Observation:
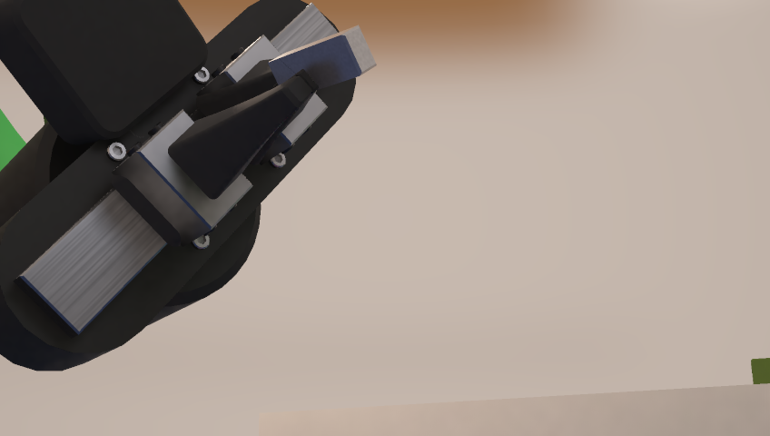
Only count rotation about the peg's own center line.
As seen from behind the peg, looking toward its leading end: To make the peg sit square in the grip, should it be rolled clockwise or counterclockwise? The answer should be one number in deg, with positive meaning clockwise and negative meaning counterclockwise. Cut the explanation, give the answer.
12
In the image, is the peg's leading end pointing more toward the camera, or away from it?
toward
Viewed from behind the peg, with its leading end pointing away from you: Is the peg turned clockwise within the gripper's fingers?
no
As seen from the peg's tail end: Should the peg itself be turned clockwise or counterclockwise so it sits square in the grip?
clockwise
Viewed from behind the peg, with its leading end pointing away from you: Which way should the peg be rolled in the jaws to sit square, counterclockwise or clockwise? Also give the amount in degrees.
12° clockwise
